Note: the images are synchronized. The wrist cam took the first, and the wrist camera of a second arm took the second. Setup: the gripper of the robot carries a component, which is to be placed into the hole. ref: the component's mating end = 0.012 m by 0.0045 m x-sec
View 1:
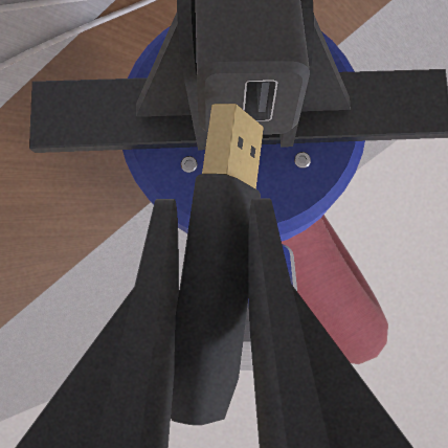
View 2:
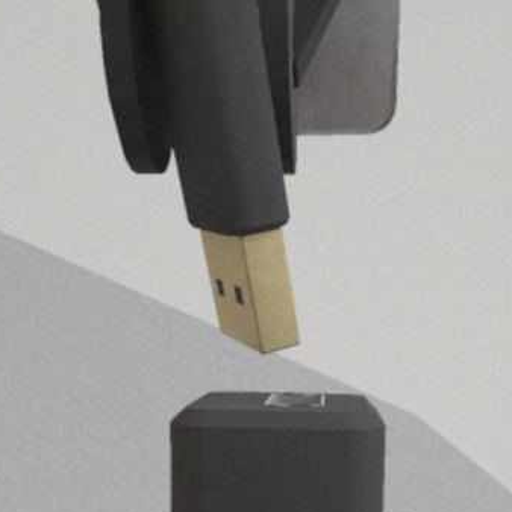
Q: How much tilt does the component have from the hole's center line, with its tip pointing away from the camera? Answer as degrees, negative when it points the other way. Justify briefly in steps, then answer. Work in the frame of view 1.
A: If it were straight, the component would be seen about 57° from end-on
It's seen about 72° from end-on
Its tail end leans 72 - 57 = 15° further from the camera, so its tip points nearer to the camera
=> -15

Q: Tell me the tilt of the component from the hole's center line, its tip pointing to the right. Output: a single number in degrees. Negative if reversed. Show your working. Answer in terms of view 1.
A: Tip at (238, 115)
30 mm back along its center line: (215, 293)
If it were straight, that would be at (248, 286)
The difference has a component of 36.3 px to the left
At about 6.53 px/mm, that's 36.3 / 6.53 = 5.6 mm
Its tail end leans asin(5.6 / 30) = 11° that way, so its tip points to the right
=> +11

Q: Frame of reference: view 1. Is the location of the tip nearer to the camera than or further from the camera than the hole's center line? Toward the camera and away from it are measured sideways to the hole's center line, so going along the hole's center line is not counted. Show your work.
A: View 1: tip at (238, 115), hole at (259, 101)
View 2: tip at (259, 339), hole at (296, 399)
Let g be the gap along the axis, d the offset away from view 1's camera, and s the offset to the right in view 1
s ≈ -3.8 mm
In view 1 it looks 2.1 mm out along the axis: 0.83 g + 0.56 d + 0.01 s = 2.1
In view 2 it looks 6.4 mm out along the axis: 1.0 g - 0.09 d + 0.01 s = 6.4
Solving: g = 6.0 mm, d = -5.1 mm
=> Nearer

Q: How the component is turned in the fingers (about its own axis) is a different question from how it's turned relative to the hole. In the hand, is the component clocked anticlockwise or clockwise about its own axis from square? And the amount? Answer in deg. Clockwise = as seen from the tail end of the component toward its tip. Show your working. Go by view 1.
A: Across its tip, its midline runs from (227, 115) to (250, 115)
Square in the fingers, that would run from (225, 113) to (251, 117)
So it's rolled about 27° anticlockwise
=> 27° anticlockwise

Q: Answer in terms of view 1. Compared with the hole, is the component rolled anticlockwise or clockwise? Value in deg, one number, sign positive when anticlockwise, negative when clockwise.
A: +26
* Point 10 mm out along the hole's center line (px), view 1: (262, 149)
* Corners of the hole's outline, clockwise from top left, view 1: (247, 81), (276, 81), (270, 119), (243, 120)
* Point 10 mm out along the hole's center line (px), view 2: (297, 300)
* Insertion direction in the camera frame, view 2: [-0.03, 0.99, 0.15]
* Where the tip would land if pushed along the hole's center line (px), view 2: (258, 394)
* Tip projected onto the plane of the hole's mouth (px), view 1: (237, 86)
